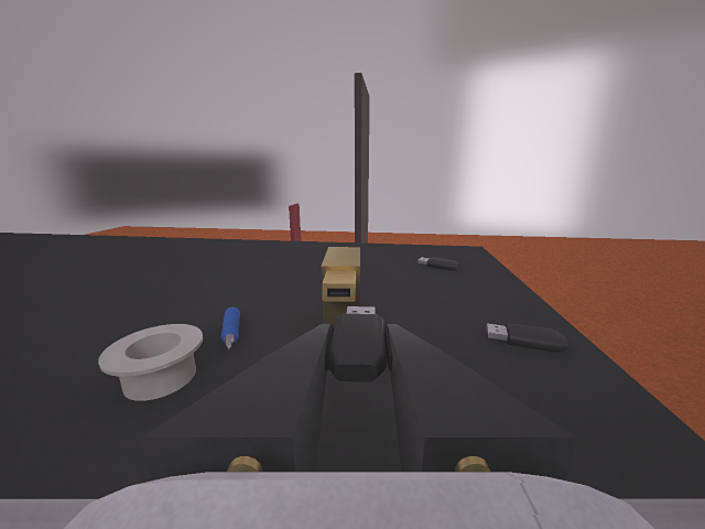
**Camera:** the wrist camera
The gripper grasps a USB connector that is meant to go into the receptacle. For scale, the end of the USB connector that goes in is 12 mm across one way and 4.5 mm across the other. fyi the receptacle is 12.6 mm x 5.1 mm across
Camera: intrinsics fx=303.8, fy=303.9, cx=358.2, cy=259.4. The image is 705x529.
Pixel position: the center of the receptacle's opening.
(338, 292)

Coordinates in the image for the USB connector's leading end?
(361, 311)

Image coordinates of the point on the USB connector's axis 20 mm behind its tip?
(359, 332)

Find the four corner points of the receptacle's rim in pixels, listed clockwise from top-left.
(326, 288), (350, 288), (350, 296), (327, 296)

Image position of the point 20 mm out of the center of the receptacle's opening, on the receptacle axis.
(336, 308)

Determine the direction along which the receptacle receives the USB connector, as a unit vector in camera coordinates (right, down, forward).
[0.00, -0.29, 0.96]

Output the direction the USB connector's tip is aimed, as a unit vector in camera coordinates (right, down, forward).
[0.04, -0.24, 0.97]

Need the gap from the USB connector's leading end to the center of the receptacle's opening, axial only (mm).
29.8

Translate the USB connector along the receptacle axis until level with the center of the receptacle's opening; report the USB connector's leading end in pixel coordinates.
(360, 286)

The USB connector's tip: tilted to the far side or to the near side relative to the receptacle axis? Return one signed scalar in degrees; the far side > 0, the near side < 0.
+3

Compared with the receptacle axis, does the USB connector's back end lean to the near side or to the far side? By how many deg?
3° to the near side

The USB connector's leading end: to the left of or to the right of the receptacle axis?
right

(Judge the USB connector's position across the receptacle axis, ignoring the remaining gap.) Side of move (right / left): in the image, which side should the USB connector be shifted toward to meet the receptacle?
Left

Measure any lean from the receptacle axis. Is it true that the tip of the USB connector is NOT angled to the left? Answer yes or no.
yes

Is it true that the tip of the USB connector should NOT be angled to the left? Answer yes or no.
no

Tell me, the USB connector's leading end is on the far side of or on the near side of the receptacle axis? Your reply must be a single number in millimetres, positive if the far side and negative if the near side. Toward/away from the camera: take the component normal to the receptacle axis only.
-4.5

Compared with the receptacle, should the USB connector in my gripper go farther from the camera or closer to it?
It should go farther from the camera.

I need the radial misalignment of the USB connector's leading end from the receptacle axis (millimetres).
12.4

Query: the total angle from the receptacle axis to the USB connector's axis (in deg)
4
